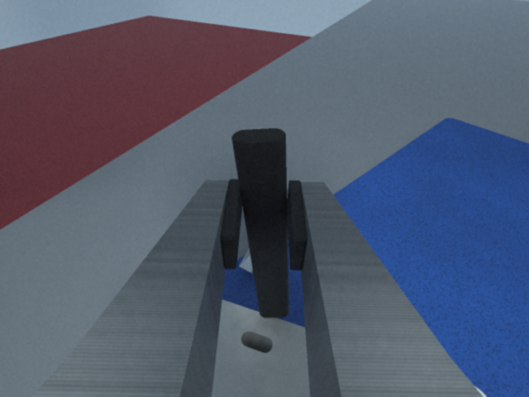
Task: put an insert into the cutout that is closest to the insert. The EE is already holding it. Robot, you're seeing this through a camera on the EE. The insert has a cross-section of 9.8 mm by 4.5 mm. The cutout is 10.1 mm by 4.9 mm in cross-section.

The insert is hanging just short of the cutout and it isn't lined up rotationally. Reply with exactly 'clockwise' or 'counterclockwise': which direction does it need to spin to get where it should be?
clockwise

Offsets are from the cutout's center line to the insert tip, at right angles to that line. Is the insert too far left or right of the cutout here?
right

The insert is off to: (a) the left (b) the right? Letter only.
b

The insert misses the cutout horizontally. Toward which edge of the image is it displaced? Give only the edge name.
right

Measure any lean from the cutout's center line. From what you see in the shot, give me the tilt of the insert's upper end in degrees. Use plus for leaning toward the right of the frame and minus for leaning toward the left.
-4.4°

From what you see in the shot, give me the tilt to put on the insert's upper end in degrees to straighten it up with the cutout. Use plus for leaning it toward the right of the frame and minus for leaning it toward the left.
4.4°

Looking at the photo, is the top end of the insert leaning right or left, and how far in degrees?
Left, 4.4°

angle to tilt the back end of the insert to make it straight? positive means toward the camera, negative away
-2.4°

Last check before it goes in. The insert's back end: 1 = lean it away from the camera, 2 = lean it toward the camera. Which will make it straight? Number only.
1

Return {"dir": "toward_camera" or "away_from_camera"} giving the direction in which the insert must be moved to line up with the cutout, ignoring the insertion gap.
{"dir": "toward_camera"}
